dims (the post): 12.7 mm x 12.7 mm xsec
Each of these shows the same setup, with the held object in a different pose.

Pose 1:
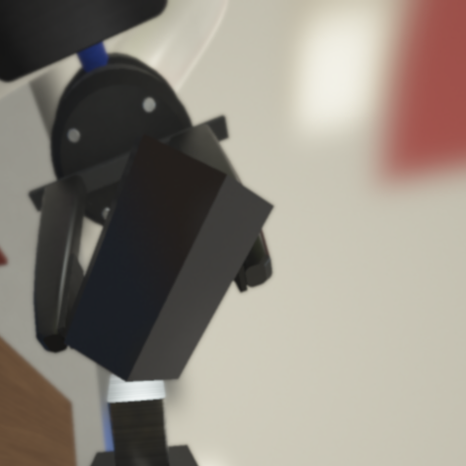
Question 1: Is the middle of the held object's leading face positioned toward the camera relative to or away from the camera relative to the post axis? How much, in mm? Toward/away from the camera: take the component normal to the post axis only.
away, 3 mm
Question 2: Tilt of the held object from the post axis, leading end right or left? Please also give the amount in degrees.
left, 27°

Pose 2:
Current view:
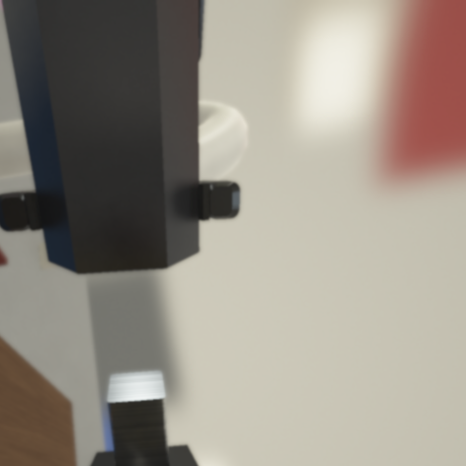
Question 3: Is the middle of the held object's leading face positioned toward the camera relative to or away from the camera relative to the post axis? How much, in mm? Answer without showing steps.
0 mm
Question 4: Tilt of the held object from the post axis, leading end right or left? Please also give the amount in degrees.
0°

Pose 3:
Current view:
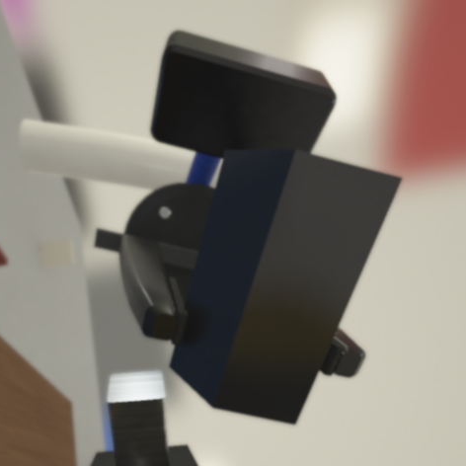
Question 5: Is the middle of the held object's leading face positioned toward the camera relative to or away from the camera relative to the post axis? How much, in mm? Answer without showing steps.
toward, 7 mm
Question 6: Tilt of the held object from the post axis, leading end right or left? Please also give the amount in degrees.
left, 16°
